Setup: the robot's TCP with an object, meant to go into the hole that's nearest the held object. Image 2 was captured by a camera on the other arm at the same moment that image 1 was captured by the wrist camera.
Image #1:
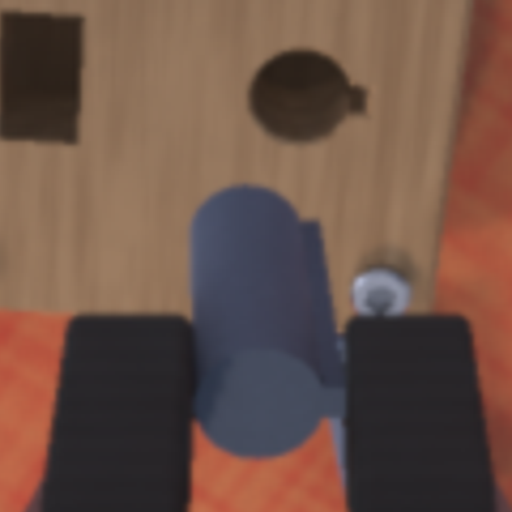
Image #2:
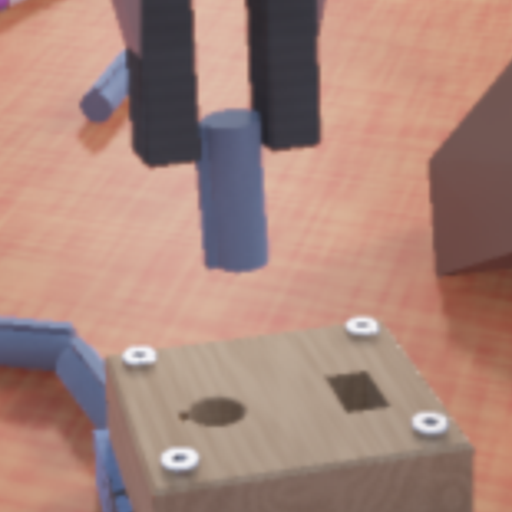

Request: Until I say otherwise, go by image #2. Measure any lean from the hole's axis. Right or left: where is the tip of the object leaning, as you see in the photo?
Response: right
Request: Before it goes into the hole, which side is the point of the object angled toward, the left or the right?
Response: It's angled toward the right.
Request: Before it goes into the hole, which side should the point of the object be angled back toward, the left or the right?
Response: It should be angled back toward the left.
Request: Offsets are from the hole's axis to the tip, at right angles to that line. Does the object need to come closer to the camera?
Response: Yes.
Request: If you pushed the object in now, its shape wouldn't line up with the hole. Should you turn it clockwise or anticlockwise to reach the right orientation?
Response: Turn it clockwise.
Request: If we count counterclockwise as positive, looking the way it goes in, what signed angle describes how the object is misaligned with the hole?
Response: 5°
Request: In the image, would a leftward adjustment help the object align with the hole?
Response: Yes
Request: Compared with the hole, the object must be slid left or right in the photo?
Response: Left
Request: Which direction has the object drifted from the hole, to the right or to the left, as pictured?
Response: It has drifted to the right.
